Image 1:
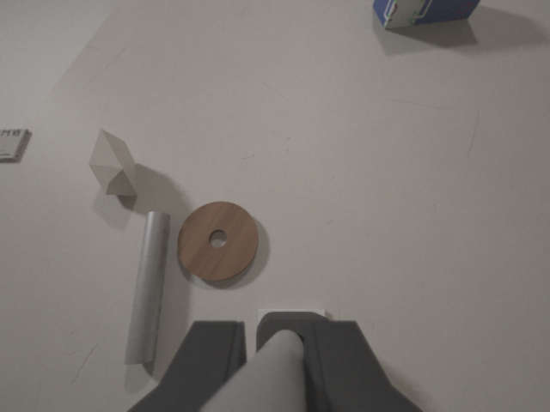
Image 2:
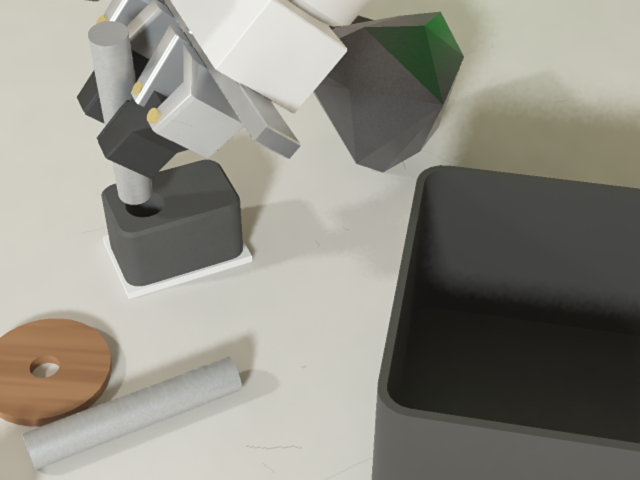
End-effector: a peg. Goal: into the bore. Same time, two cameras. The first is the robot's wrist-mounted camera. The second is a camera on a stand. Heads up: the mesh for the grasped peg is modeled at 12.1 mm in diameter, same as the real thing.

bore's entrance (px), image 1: (293,354)
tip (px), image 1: (286,349)
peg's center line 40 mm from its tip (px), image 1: (272,386)
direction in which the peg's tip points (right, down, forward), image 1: [0.11, 0.39, 0.91]
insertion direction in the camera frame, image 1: [0.00, 0.36, 0.93]
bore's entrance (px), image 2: (144,204)
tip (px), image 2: (135,191)
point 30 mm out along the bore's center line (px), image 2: (135,138)
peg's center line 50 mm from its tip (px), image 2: (116,84)
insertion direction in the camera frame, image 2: [0.00, 0.73, 0.69]
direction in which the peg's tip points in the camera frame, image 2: [-0.01, 0.64, 0.77]
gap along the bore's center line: 9.5 mm
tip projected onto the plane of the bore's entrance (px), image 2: (138,211)
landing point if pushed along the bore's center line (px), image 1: (284,344)
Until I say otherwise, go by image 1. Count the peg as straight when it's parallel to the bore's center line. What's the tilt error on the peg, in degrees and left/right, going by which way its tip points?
6° right
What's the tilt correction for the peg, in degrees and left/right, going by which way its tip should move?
6° left
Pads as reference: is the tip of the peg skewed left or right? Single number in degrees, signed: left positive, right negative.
-6
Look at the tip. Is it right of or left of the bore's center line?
left
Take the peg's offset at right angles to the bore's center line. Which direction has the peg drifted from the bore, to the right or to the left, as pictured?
It has drifted to the left.
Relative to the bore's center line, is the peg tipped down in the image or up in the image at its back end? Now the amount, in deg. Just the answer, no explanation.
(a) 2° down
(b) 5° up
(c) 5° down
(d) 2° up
d
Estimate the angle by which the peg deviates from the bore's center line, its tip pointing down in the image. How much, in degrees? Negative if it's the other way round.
2
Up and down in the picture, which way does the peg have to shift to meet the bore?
Down
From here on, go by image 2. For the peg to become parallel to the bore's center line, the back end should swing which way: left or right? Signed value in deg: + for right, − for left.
1
